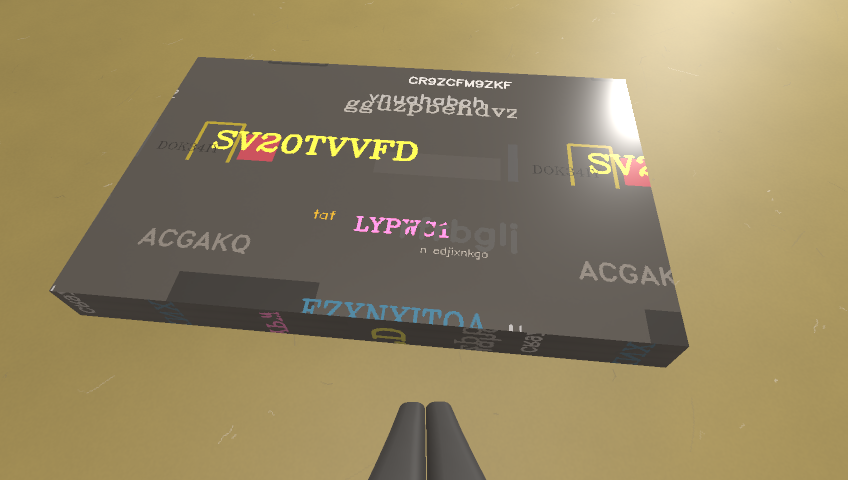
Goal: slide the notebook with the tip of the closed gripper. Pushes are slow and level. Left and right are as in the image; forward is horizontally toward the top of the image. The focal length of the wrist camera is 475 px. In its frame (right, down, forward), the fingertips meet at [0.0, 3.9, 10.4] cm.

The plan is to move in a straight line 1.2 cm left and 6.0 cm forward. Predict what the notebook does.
It slides along with almost no turn.

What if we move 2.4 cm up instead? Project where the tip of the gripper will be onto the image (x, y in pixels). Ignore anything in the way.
[424, 377]

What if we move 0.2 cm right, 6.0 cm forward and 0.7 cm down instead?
[431, 220]
